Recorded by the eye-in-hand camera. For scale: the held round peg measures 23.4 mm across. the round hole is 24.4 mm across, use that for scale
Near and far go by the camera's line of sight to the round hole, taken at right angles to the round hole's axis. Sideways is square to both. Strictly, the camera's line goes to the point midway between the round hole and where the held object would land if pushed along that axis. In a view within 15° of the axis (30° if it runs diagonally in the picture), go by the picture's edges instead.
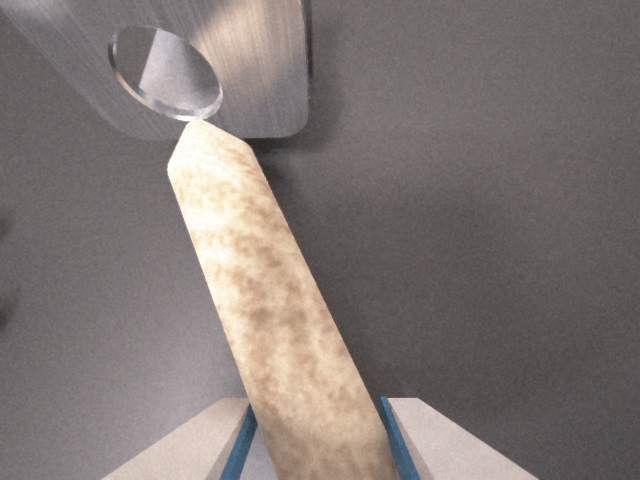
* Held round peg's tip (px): (198, 129)
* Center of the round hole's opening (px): (170, 81)
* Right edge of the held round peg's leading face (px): (210, 131)
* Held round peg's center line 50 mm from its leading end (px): (262, 282)
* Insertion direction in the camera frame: [-0.03, -0.93, 0.37]
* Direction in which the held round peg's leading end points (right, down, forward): [-0.44, -0.86, 0.26]
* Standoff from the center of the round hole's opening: 5.6 mm
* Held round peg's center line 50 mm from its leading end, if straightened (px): (167, 301)
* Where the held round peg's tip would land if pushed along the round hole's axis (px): (201, 115)
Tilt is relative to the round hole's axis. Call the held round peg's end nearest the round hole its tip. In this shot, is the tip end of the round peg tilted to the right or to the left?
It's tilted to the left.
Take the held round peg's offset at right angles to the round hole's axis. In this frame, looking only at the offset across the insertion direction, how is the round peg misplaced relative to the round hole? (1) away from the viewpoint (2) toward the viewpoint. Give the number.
1
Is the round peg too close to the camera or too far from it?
Too far
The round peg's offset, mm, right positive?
9.0 mm
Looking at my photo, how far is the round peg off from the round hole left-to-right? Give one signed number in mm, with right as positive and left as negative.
+9.0 mm
